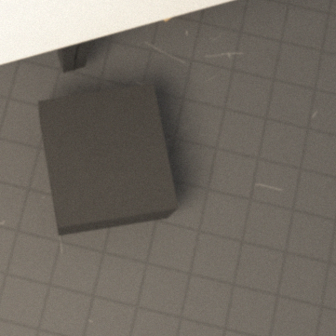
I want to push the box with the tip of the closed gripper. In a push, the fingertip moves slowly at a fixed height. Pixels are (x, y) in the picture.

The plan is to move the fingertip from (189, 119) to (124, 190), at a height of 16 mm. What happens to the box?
It slides, and turns clockwise by about 25° (seen from above).
